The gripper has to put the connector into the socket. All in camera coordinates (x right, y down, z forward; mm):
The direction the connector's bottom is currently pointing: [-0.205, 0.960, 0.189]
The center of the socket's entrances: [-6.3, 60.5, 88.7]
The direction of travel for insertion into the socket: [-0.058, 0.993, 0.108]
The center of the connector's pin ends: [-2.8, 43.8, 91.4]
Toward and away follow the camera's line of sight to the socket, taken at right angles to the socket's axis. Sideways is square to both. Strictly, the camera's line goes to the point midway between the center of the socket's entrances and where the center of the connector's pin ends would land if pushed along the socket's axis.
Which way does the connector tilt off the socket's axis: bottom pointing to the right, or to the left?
Left

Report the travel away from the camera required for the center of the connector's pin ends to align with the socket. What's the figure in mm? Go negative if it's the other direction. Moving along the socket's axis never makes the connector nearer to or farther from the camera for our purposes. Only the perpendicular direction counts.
-4

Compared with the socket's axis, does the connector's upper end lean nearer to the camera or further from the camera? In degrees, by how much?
5.0° nearer

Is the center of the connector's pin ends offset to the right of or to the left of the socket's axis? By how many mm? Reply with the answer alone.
3 mm right
